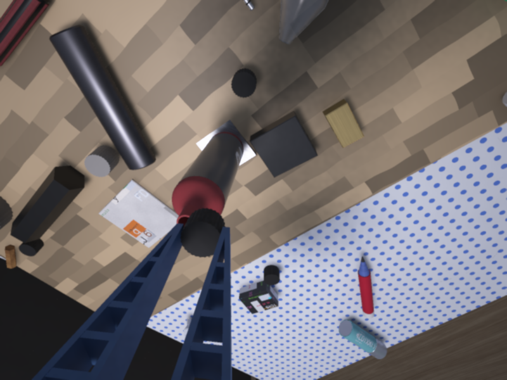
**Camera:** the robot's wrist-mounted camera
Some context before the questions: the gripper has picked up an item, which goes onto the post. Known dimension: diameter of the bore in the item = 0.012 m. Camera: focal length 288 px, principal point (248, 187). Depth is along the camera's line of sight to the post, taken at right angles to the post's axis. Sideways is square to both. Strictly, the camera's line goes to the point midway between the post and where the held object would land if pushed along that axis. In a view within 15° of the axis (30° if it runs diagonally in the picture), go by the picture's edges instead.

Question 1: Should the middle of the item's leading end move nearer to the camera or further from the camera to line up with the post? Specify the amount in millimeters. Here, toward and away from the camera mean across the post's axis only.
10.0 mm further
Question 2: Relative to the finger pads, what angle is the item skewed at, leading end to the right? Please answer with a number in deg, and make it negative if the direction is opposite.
-4
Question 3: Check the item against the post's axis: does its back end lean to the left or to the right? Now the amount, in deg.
1° right
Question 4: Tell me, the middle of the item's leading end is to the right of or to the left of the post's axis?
right
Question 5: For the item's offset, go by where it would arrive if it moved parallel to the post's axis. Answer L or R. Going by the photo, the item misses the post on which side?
R
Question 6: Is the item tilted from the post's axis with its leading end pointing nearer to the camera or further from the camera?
further
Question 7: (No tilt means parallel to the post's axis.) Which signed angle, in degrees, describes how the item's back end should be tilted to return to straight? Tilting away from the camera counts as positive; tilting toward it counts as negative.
+8°
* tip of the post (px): (186, 223)
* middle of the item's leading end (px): (206, 225)
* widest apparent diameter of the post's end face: 21 px
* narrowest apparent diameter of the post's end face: 16 px
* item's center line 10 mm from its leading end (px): (202, 236)
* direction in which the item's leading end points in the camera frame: [0.04, -0.35, 0.93]
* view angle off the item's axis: 30°
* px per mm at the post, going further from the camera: 1.6
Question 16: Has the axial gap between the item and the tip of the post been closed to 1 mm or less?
no
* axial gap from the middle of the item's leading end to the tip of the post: 7.3 mm
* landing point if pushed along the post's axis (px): (210, 216)
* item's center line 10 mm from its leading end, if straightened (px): (200, 238)
